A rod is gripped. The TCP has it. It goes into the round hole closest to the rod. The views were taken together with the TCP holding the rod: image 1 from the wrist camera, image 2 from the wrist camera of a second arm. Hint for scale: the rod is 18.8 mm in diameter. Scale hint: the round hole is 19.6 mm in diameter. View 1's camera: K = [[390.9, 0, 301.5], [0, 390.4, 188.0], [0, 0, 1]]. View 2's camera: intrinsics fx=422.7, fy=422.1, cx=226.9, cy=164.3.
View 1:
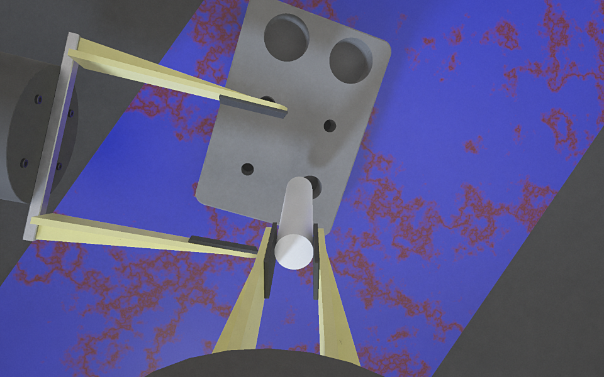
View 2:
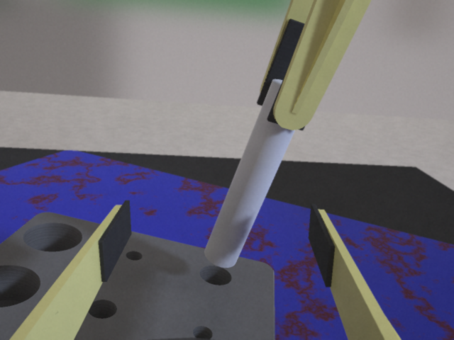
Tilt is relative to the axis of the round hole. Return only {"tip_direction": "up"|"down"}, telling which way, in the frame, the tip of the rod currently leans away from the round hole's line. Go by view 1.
{"tip_direction": "up"}
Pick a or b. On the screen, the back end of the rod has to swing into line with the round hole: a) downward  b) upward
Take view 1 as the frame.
b
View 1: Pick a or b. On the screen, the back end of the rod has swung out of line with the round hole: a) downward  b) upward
a
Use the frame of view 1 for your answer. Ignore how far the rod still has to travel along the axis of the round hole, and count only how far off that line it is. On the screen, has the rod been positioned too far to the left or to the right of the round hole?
It has been positioned too far to the left.
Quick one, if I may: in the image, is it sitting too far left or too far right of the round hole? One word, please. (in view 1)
left
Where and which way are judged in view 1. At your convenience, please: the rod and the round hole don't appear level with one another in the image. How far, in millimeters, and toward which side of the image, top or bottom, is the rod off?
Toward the top, 3.2 mm
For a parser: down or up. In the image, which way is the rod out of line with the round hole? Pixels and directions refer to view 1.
up
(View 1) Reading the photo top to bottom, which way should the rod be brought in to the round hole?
Toward the bottom
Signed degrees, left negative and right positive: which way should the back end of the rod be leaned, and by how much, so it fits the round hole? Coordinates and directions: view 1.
+7.4°
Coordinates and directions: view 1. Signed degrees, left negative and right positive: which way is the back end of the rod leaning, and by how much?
-7.4°
